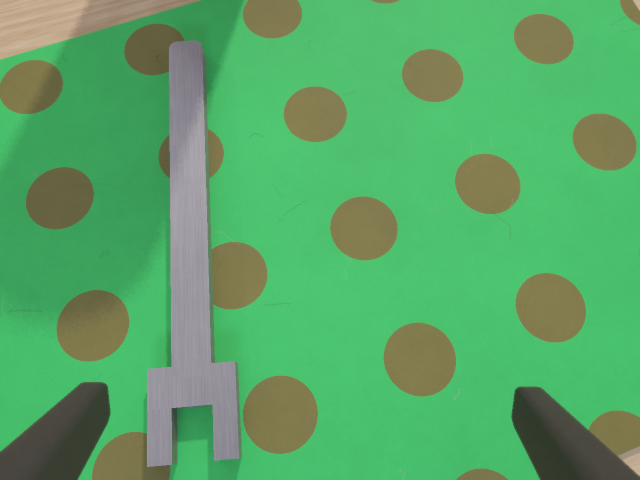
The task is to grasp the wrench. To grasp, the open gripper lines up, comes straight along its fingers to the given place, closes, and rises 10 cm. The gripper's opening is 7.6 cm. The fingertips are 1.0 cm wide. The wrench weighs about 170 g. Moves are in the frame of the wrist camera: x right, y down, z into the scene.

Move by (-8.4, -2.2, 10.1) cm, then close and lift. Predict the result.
A finger hits the wrench on the way in.

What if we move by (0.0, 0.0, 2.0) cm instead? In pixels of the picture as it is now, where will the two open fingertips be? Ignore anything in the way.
(142, 374) and (482, 378)

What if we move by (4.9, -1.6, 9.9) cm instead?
(346, 279) and (554, 282)
